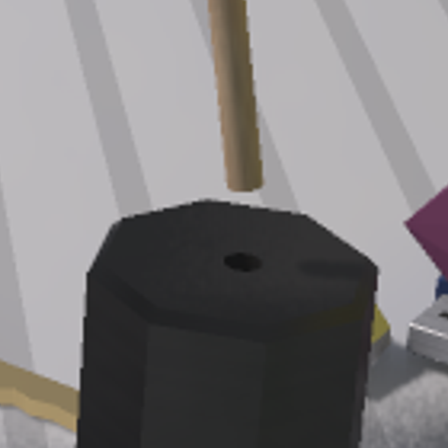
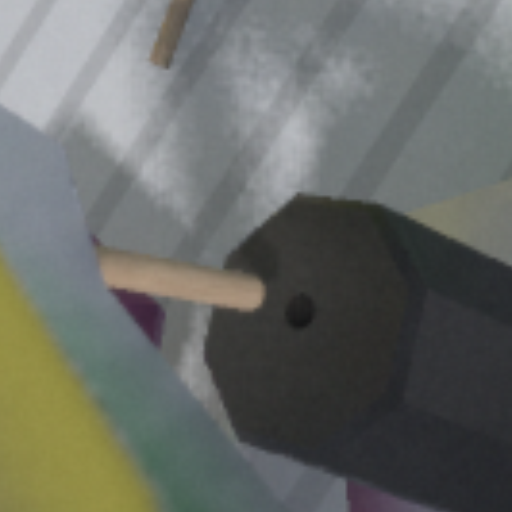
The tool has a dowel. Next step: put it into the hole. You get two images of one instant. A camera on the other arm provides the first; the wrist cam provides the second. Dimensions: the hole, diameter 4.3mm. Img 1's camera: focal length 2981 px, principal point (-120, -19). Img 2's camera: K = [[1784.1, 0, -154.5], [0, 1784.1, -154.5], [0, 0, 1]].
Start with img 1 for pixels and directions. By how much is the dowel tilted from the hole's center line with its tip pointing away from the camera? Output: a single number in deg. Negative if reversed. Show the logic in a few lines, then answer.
If it were straight, the dowel would be seen about 64° from end-on
It's seen about 68° from end-on
Its back end leans 68 - 64 = 4° farther from the camera, so its tip points closer to the camera
Final answer: -4
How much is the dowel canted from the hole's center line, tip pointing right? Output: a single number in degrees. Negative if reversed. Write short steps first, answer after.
Tip at (245, 185)
10 mm back along its center line: (236, 99)
If it were straight, that would be at (252, 101)
The difference has a component of 16.0 px left
At about 9.35 px/mm, that's 16.0 / 9.35 = 1.7 mm
Its back end leans asin(1.7 / 10) = 10° that way, so its tip points right
Final answer: 10
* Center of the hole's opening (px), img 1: (243, 262)
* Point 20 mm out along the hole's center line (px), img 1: (257, 97)
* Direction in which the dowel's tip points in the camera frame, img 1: [0.13, 0.95, 0.30]
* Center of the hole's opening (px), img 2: (300, 311)
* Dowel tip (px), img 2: (249, 292)
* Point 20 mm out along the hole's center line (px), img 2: (184, 263)
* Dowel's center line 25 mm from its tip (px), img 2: (106, 266)
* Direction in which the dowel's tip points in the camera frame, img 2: [0.75, 0.26, 0.61]
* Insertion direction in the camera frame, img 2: [0.77, 0.40, 0.49]
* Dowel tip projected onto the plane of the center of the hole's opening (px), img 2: (302, 314)
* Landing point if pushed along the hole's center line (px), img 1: (238, 262)
